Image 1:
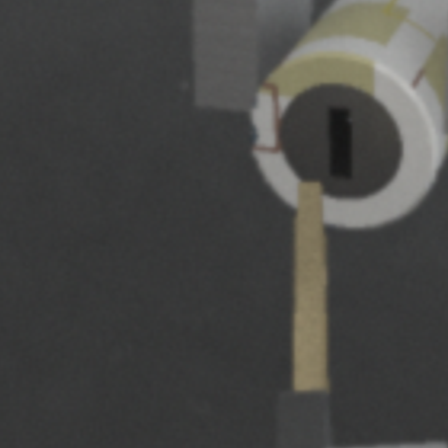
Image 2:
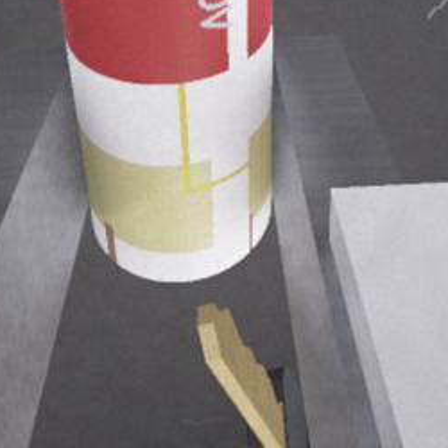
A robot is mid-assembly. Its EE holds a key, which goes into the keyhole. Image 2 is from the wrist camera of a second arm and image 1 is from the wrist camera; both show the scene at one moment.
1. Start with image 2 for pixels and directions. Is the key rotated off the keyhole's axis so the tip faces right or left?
Left
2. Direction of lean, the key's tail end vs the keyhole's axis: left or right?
Right
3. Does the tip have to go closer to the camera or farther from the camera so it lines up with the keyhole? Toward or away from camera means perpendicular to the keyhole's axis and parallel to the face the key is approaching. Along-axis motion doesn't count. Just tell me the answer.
Farther
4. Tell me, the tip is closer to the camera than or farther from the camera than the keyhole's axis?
Closer
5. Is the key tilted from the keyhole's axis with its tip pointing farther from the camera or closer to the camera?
Closer
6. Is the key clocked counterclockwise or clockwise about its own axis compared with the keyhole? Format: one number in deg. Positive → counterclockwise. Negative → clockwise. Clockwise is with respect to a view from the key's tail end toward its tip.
2
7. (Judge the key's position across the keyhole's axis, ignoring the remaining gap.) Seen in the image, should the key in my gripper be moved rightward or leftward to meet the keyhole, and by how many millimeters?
Leftward, 2 mm
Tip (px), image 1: (311, 199)
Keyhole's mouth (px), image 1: (340, 143)
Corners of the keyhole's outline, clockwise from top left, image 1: (328, 105), (351, 108), (352, 179), (329, 176)
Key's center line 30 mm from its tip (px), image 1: (312, 429)
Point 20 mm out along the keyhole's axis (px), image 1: (279, 233)
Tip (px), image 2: (205, 314)
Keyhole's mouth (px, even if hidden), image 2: (182, 204)
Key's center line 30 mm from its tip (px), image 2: (271, 417)
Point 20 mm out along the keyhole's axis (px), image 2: (189, 315)
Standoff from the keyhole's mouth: 17 mm
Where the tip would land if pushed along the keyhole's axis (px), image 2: (200, 219)
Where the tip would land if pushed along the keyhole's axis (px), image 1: (359, 126)
